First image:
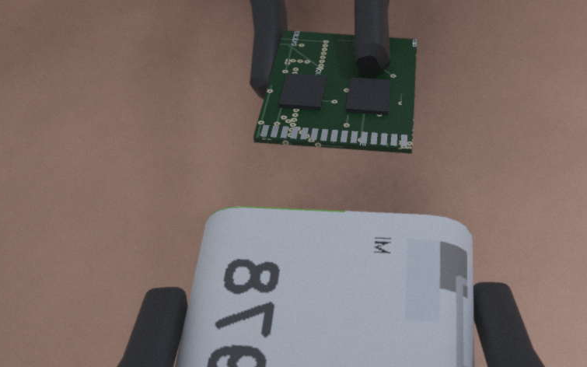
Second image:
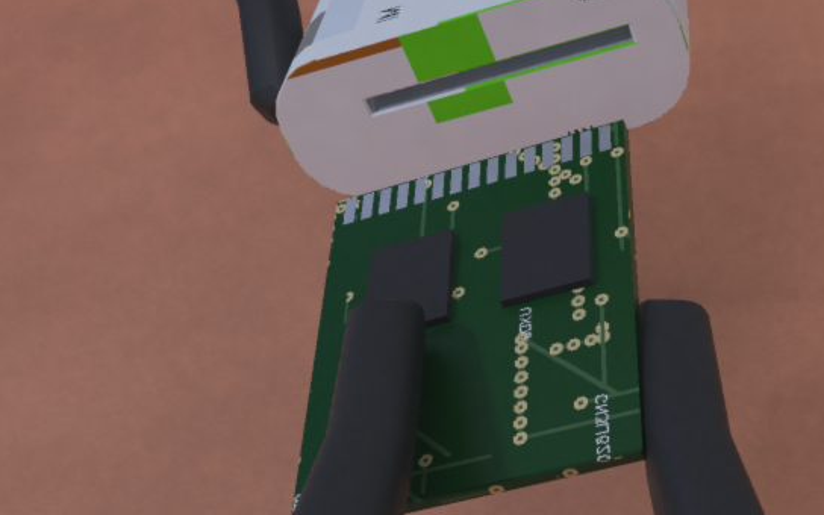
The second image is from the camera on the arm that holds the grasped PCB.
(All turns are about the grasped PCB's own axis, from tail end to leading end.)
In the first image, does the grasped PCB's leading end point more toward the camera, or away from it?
toward
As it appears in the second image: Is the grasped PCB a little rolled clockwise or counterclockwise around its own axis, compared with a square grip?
counterclockwise
